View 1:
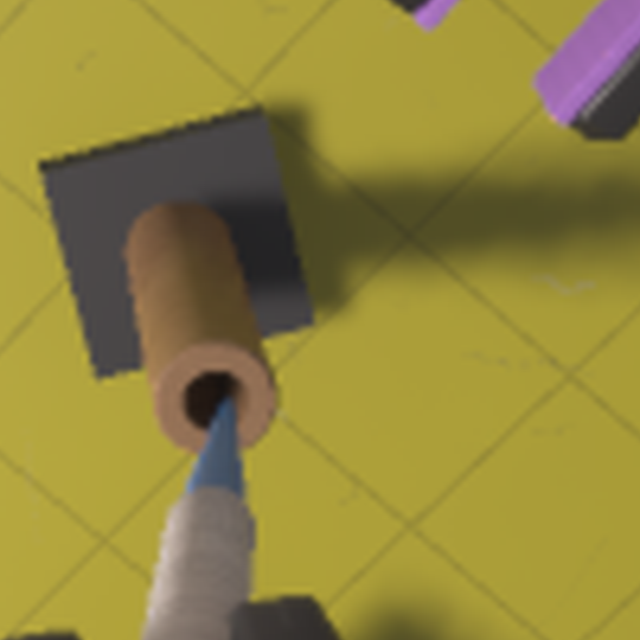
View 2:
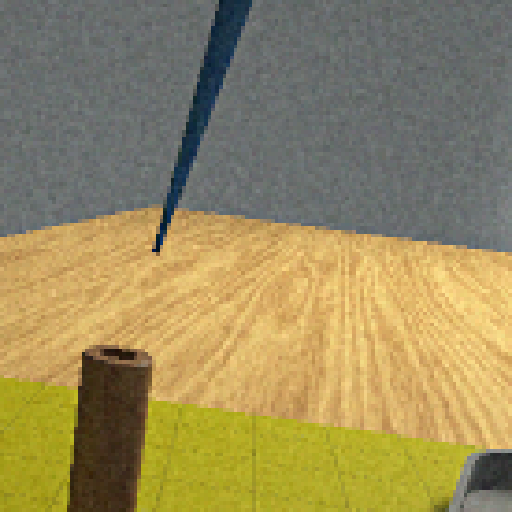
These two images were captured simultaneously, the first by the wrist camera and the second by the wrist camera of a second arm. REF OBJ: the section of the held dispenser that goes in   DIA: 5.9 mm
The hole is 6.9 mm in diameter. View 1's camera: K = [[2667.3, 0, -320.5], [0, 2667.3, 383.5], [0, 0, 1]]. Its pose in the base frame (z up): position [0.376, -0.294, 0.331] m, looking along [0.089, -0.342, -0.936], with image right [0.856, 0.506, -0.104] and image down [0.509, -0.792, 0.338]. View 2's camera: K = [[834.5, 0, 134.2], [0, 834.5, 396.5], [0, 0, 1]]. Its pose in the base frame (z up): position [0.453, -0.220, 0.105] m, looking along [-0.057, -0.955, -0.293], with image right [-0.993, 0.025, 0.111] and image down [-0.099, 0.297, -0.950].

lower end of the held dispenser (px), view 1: (228, 405)
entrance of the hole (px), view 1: (215, 401)
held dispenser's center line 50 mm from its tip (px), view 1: (211, 525)
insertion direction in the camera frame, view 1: [0.10, -0.34, 0.94]
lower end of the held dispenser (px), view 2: (155, 252)
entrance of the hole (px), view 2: (118, 354)
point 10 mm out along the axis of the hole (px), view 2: (124, 297)
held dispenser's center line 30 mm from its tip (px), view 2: (216, 62)
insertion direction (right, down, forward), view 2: [-0.11, 0.95, 0.29]
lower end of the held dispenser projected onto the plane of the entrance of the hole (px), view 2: (142, 364)
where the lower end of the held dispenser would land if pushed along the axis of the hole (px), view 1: (212, 341)
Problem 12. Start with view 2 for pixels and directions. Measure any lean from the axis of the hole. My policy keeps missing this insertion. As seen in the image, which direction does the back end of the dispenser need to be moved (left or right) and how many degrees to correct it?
Left, 11 degrees
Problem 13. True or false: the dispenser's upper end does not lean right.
false
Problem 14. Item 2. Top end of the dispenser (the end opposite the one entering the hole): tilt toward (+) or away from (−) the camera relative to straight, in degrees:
4°
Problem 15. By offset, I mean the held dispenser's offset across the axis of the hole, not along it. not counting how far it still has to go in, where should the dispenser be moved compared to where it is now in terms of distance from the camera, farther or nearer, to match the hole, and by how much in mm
farther, 5.0 mm
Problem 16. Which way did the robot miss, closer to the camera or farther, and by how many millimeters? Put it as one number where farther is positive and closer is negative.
-5.0 mm
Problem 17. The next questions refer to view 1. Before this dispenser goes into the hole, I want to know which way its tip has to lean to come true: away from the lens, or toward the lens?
Toward the lens
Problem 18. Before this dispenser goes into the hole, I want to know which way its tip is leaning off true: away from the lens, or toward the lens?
Away from the lens
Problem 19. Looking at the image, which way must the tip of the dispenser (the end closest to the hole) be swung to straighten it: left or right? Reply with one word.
left
